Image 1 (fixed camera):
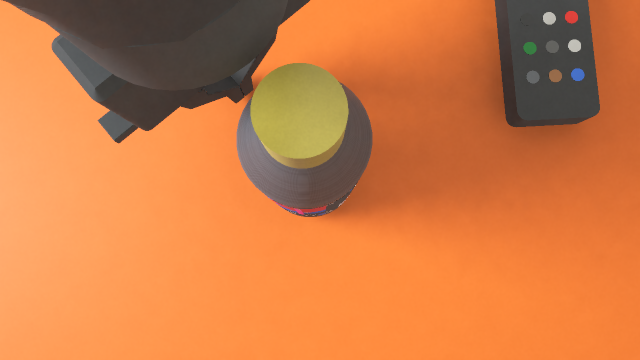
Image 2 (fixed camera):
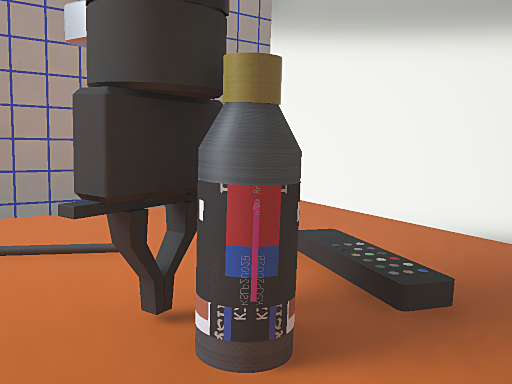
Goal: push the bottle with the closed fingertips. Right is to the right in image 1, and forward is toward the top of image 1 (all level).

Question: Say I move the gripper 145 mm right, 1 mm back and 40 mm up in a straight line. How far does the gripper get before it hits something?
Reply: About 21 mm
